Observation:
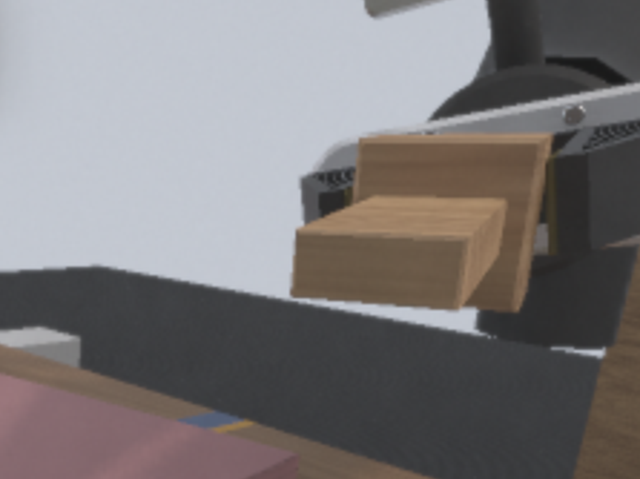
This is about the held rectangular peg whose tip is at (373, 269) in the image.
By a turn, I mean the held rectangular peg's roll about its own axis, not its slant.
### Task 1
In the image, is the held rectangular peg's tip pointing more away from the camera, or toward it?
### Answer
toward
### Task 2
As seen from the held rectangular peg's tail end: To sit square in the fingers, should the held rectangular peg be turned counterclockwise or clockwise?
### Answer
clockwise
